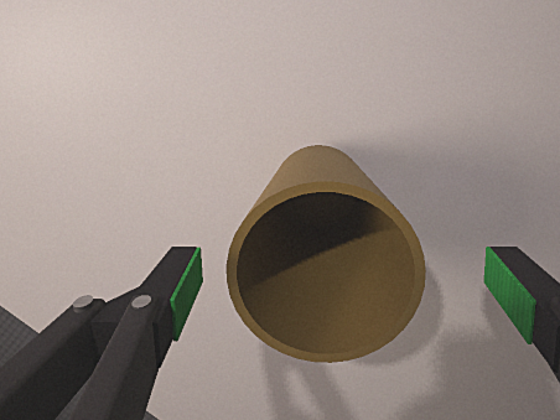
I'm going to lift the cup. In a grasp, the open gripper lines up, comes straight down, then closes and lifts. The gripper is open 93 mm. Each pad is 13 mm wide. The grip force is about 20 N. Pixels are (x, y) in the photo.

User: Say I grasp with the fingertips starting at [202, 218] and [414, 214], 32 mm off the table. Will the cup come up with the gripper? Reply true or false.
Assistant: true
